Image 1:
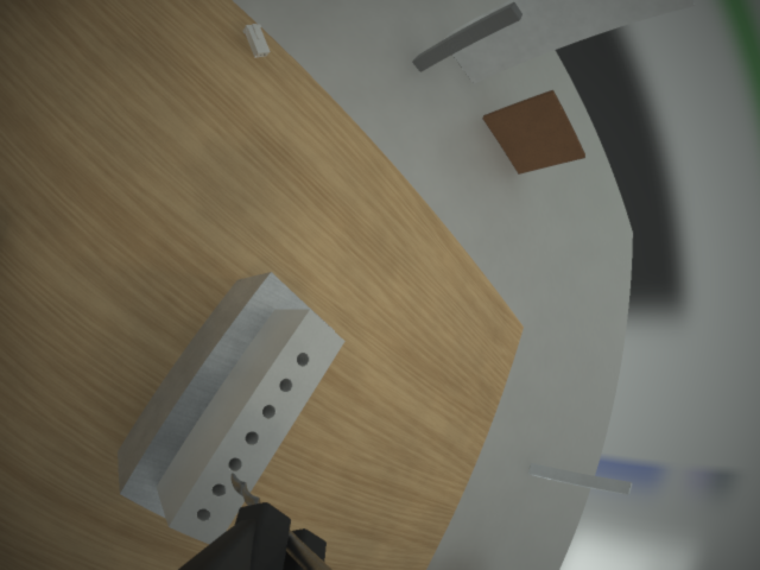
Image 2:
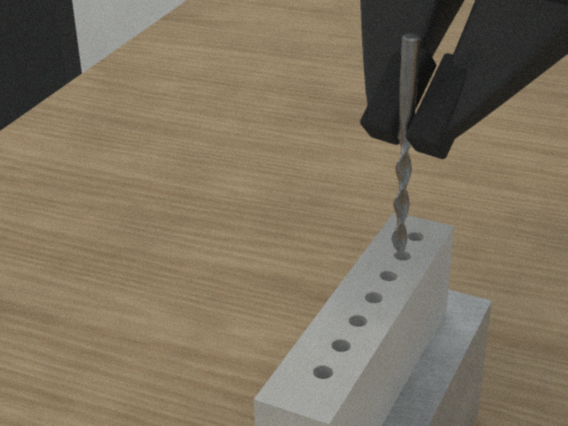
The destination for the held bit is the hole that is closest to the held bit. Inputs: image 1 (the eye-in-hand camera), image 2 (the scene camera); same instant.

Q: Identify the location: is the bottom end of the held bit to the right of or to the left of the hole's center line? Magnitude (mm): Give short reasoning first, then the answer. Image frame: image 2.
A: Leading end at [398, 248], hole at [388, 275]
Gap along the axis ≈ 6.6 mm
Pushed straight in, it lands at [397, 271]
Its miss has a component of 8.5 px to the right
Scale that way ≈ 4.19 px/mm
Offset = 8.5 / 4.19 = 2.0 mm
=> right, 2.0 mm

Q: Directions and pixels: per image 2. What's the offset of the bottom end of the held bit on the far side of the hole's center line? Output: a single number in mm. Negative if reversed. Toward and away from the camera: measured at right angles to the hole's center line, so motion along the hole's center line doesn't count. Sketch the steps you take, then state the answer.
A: Image 2: leading end at [398, 248], hole at [388, 275]
Image 1: leading end at [234, 478], hole at [235, 464]
Let g be the gap along the axis, d the offset away from image 2's camera, and s the offset to the right in image 2
s ≈ 2.0 mm
In image 2 it looks 6.5 mm out along the axis: 0.82 g + 0.57 d = 6.5
In image 1 it looks -2.8 mm across the axis (right is positive): -0.78 d - 0.62 s = -2.8
Solving: g = 6.5 mm, d = 2.0 mm
=> +2.0

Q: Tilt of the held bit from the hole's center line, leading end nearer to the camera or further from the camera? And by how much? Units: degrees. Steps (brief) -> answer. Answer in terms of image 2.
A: Leading end at [398, 248]
50 mm back along its center line: [410, 50]
If it were straight, that would be at [410, 50]
The difference has a component of 0.0 px further from the camera
At about 1.79 px/mm, that's 0.0 / 1.79 = 0.0 mm
Its tail end leans asin(0.0 / 50) = 0° that way
=> 0°

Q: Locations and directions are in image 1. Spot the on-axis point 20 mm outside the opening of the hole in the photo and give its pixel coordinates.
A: [261, 493]

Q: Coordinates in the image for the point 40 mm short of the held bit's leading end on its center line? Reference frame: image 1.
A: [305, 557]

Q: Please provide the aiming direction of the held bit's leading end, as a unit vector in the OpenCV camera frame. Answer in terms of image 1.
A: [-0.64, 0.06, 0.76]

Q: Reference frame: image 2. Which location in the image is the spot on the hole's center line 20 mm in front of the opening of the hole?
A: [392, 204]

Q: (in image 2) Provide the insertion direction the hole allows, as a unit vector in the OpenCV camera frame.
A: [0.01, 0.85, 0.52]

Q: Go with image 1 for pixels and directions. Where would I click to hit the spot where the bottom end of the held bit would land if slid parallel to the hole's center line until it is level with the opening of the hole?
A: [227, 469]

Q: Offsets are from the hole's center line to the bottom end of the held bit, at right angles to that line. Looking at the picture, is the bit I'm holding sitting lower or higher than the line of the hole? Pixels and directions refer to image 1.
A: lower
